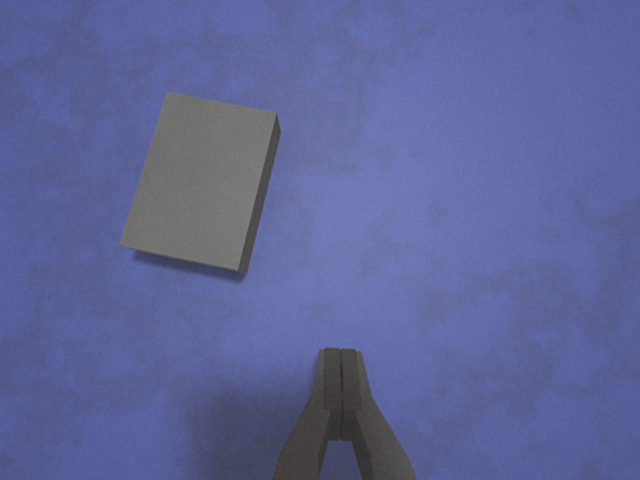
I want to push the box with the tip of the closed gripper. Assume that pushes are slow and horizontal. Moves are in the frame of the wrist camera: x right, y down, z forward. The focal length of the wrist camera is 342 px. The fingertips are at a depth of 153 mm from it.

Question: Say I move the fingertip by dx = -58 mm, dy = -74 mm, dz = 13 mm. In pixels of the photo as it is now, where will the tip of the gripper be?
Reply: (217, 201)

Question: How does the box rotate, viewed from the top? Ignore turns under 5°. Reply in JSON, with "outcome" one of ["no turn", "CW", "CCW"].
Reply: {"outcome": "CW"}

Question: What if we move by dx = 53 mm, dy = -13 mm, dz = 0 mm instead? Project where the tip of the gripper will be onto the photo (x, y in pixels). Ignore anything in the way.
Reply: (458, 333)

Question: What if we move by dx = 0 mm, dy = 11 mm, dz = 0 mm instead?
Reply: (339, 387)
